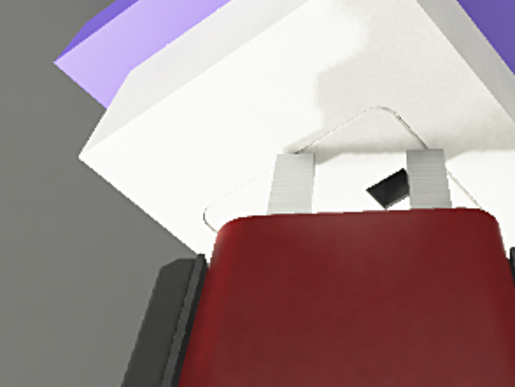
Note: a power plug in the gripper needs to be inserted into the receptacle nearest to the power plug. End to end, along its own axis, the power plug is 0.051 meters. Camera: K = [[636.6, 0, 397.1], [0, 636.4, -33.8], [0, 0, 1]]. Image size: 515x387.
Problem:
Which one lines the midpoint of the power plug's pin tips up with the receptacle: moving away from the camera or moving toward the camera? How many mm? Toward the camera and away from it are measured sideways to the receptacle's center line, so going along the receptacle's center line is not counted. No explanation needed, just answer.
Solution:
Away, 14.0 mm
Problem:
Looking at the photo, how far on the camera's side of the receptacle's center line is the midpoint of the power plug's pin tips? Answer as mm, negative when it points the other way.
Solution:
14.0
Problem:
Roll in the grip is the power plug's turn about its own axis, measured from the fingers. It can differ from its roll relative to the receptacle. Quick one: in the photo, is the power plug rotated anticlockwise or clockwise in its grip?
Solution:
It's rotated anticlockwise in its grip.
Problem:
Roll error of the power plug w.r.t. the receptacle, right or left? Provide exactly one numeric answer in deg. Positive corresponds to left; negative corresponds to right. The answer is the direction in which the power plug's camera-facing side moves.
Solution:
-36
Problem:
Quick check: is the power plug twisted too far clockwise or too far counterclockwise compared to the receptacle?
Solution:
clockwise
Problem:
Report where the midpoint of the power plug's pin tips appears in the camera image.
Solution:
[360, 158]
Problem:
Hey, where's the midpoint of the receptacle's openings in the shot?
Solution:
[345, 217]
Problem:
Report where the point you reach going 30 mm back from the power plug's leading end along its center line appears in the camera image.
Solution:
[359, 322]
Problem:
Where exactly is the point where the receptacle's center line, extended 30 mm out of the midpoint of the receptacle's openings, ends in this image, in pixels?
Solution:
[336, 385]
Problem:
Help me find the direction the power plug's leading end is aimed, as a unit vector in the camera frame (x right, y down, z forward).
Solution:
[-0.05, -0.44, 0.90]
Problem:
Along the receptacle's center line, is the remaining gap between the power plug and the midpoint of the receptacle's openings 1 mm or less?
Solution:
Yes
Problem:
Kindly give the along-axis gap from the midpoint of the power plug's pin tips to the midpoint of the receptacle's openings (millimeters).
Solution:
0.3 mm
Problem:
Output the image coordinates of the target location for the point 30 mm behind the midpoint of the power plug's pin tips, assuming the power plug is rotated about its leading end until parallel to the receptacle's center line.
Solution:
[356, 319]
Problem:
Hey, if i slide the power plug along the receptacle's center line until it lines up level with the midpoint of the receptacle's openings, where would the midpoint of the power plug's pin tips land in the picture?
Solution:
[360, 157]
